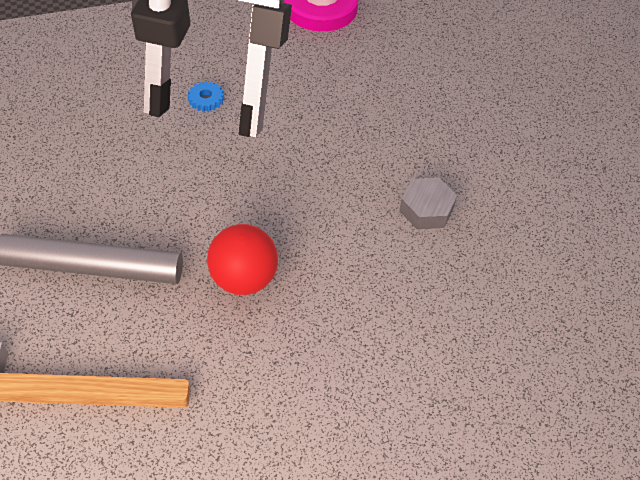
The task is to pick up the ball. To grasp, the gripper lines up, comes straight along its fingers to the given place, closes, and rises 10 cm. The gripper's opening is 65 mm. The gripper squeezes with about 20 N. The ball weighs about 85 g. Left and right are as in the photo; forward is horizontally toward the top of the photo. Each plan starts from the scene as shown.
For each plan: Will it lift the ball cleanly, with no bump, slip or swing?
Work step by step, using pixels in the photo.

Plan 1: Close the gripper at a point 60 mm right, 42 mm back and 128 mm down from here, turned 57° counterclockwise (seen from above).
Open fingertips: (250, 277) and (305, 238)
Their height above the table: 44 mm
Way in: a finger hits the ball at (234, 251).
Answer: No.

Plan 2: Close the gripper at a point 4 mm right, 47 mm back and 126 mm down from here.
Open fingertips: (181, 251) and (250, 268)
Their height above the table: 46 mm
Way in: a finger hits the ball at (257, 242).
Answer: No.
